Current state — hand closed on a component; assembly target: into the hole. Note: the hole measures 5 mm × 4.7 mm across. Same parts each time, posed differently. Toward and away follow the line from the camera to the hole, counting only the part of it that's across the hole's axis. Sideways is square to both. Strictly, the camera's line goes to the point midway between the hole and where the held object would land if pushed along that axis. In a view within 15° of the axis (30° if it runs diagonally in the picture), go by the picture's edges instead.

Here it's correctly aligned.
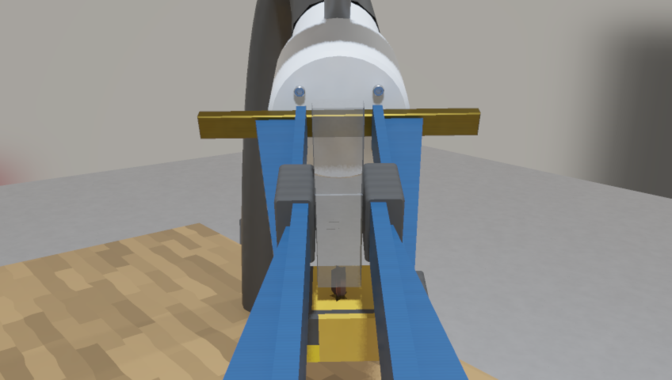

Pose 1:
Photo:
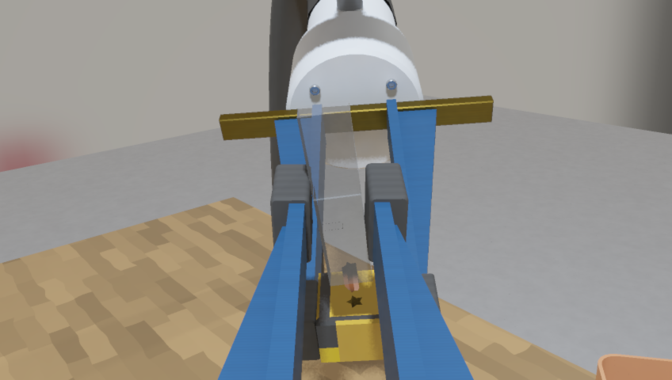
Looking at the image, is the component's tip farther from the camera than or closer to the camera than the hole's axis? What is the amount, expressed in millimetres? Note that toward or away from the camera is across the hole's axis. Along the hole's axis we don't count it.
Closer, 5.9 mm
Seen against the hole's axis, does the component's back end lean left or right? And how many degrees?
Left, 3°
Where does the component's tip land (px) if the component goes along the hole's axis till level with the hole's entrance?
(355, 316)
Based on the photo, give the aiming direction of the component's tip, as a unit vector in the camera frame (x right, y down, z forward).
[0.14, 0.82, 0.55]

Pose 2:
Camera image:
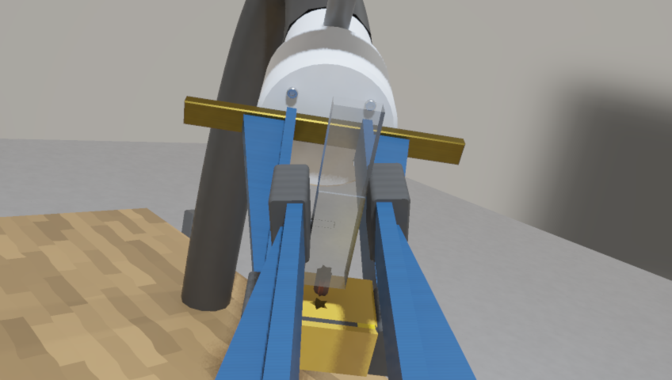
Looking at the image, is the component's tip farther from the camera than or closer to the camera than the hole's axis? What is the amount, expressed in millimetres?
Farther, 2.1 mm
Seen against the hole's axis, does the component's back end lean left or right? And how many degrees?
0°
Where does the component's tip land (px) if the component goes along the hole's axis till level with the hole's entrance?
(319, 298)
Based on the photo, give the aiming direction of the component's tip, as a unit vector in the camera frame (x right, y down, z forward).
[-0.17, 0.86, 0.47]

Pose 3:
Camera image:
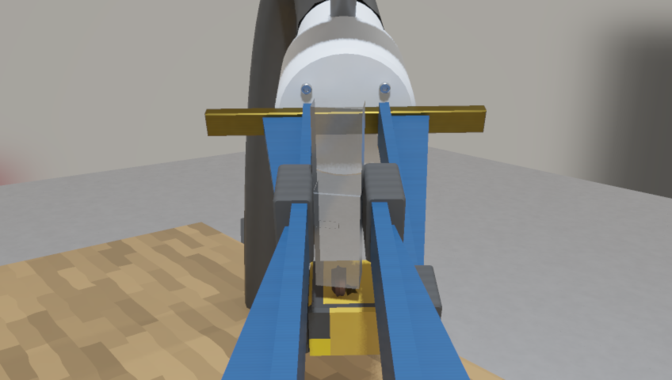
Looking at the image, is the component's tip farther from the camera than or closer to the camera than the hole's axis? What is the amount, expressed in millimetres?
Closer, 1.9 mm
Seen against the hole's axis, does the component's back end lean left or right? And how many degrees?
0°
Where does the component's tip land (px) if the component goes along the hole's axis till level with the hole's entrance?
(339, 294)
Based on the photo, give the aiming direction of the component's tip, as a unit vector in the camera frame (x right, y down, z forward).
[0.01, 0.87, 0.50]

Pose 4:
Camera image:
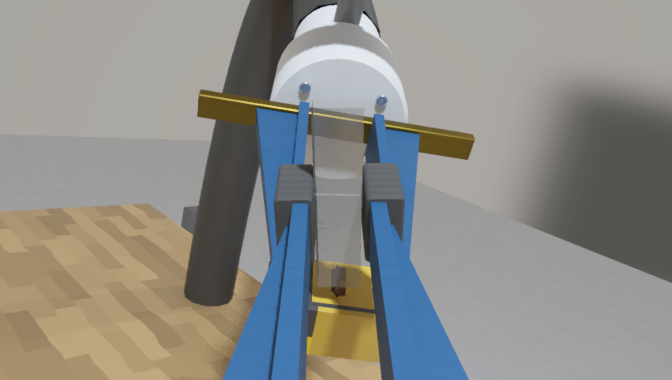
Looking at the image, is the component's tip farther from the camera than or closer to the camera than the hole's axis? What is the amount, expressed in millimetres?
Closer, 1.7 mm
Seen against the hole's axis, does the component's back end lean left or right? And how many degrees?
Left, 11°
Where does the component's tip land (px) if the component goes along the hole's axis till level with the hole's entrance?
(338, 295)
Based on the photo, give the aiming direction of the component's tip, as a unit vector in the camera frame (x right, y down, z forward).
[0.01, 0.87, 0.50]

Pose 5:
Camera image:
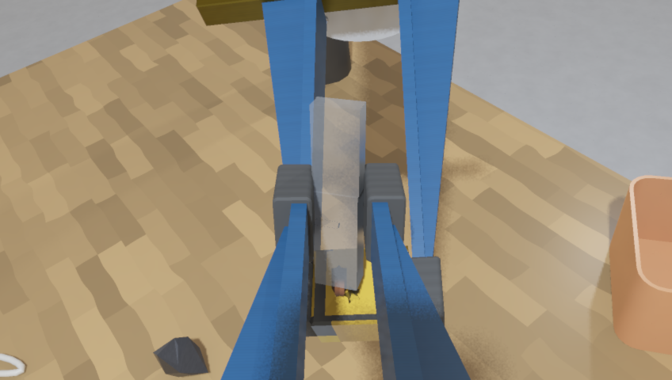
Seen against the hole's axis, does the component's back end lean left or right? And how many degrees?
Right, 18°
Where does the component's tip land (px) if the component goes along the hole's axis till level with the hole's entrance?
(340, 295)
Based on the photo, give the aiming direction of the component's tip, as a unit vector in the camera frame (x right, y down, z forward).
[0.01, 0.87, 0.50]

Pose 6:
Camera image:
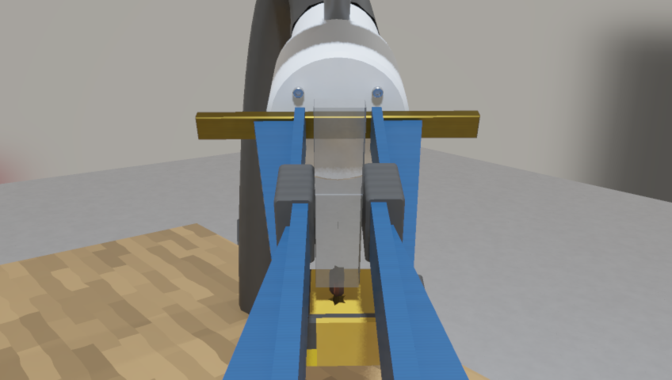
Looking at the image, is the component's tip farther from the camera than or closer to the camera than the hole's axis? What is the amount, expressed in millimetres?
Farther, 1.5 mm
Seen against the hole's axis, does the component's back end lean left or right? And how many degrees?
Right, 1°
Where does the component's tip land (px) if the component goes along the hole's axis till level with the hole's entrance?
(337, 295)
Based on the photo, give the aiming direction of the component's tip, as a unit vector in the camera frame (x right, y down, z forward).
[-0.01, 0.87, 0.49]

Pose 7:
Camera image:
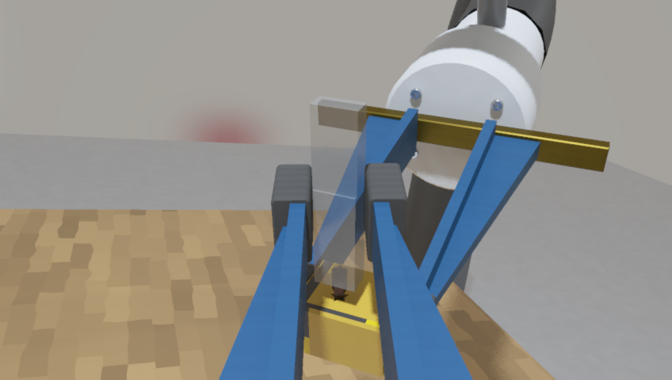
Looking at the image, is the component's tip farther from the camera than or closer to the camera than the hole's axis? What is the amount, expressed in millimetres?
0.0 mm
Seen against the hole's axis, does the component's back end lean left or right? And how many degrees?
0°
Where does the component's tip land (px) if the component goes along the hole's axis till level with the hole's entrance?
(339, 296)
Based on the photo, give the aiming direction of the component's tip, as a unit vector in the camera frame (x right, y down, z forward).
[0.01, 0.87, 0.50]
